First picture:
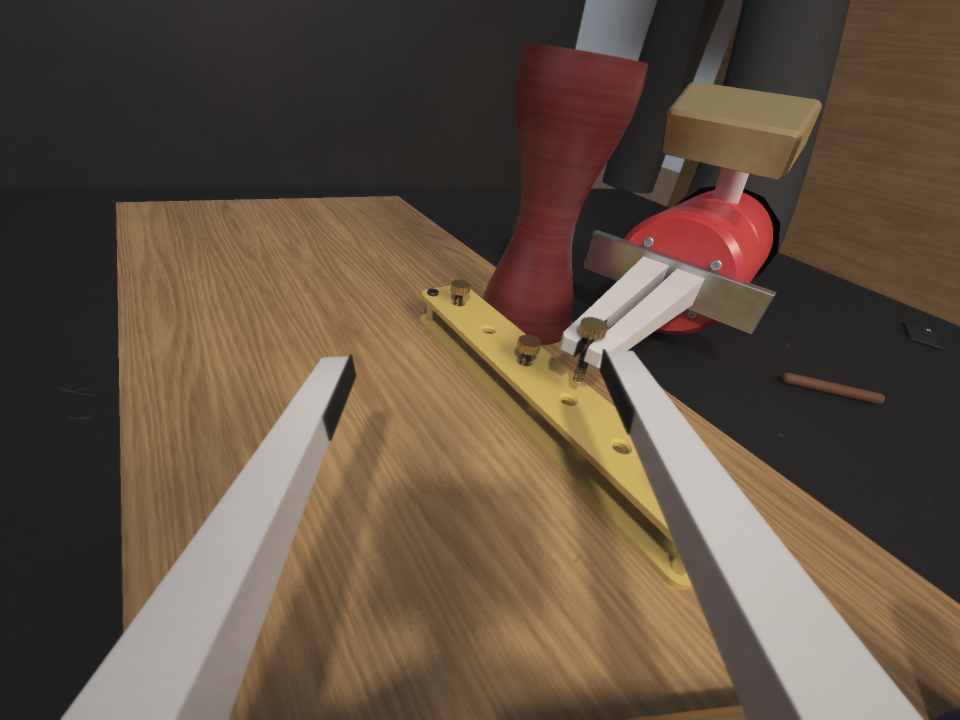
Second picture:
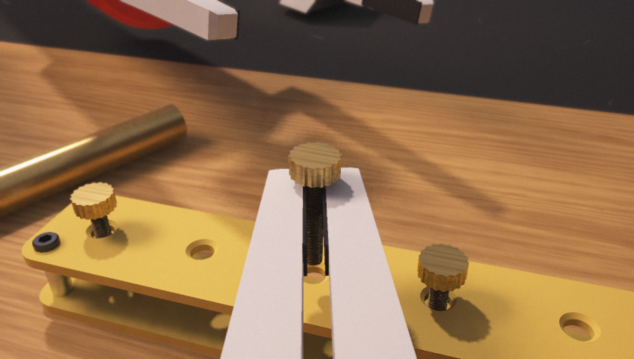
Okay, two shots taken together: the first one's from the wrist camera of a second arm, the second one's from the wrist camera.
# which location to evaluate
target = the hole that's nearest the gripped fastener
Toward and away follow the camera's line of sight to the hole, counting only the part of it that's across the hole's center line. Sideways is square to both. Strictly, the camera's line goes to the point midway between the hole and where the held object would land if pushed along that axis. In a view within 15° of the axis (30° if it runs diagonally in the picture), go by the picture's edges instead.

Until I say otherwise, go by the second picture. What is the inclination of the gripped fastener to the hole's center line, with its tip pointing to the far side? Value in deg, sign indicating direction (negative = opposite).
-1

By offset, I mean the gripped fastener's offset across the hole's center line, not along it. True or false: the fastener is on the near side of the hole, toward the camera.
True

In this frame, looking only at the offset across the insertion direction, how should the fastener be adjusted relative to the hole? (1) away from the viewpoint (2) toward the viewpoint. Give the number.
1

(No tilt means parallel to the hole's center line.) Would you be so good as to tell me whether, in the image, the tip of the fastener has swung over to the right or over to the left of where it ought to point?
It has swung 2° over to the left.
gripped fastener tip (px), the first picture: (578, 380)
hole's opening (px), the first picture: (568, 399)
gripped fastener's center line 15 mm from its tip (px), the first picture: (587, 347)
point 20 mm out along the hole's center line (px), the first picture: (582, 356)
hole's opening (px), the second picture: (313, 272)
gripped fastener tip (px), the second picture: (312, 260)
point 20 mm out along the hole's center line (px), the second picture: (311, 196)
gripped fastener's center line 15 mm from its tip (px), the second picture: (314, 199)
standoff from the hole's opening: 7.0 mm
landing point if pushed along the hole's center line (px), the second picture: (313, 285)
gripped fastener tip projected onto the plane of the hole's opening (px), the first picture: (573, 394)
